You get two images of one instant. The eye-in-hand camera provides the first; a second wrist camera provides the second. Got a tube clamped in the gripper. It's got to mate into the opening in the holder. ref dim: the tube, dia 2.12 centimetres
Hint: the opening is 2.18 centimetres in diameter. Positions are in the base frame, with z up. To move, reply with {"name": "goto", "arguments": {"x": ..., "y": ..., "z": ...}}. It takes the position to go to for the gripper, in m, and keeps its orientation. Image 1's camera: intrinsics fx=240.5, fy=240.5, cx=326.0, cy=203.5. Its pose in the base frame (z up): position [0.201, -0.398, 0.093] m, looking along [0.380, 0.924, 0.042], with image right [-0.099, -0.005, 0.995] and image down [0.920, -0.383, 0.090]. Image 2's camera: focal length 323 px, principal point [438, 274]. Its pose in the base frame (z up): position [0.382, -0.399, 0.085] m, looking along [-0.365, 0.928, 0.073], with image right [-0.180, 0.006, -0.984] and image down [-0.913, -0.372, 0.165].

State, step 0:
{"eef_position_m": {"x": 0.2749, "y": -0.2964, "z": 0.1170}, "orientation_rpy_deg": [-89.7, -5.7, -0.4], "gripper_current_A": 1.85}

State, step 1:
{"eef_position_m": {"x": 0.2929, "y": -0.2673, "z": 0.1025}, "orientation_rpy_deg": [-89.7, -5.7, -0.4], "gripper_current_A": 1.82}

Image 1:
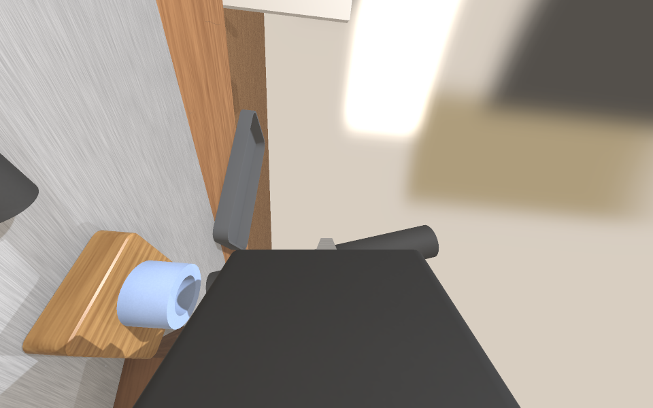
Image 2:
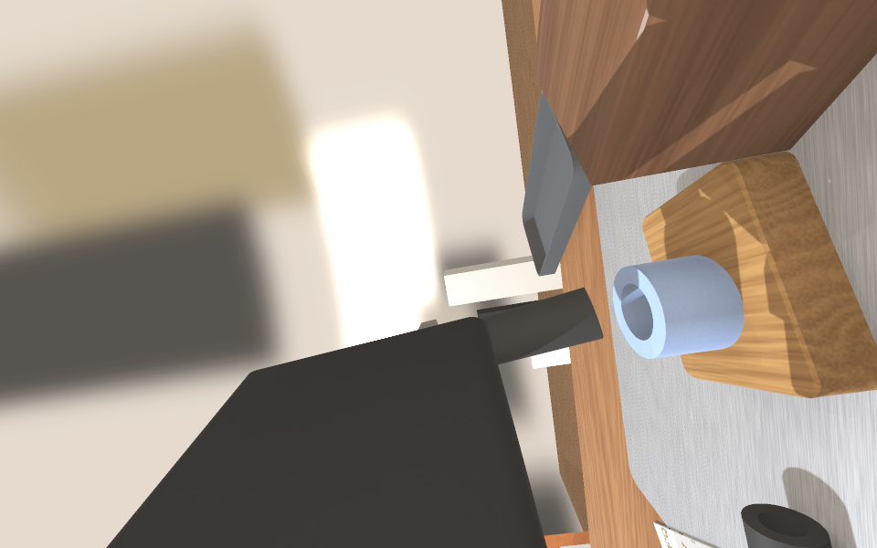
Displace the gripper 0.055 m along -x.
{"name": "goto", "arguments": {"x": 0.2379, "y": -0.2673, "z": 0.1025}}

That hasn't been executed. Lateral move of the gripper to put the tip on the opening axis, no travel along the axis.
{"name": "goto", "arguments": {"x": 0.2934, "y": -0.2722, "z": 0.1025}}

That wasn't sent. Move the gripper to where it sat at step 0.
{"name": "goto", "arguments": {"x": 0.2749, "y": -0.2964, "z": 0.1170}}
